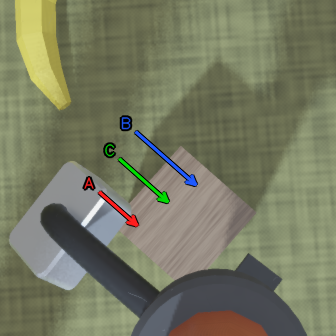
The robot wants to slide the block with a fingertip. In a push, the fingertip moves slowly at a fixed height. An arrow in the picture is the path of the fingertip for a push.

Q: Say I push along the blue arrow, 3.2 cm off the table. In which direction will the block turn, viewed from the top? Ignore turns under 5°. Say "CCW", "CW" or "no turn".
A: CW
